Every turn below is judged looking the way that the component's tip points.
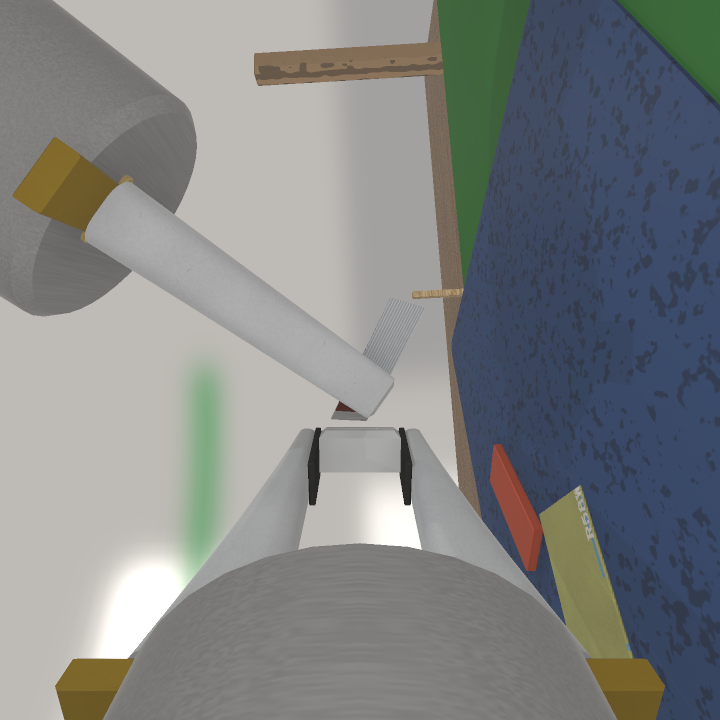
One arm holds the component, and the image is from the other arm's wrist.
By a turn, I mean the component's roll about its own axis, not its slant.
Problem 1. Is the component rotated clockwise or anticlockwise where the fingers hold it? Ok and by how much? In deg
30 deg anticlockwise

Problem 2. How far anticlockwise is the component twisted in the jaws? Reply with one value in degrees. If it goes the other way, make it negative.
30
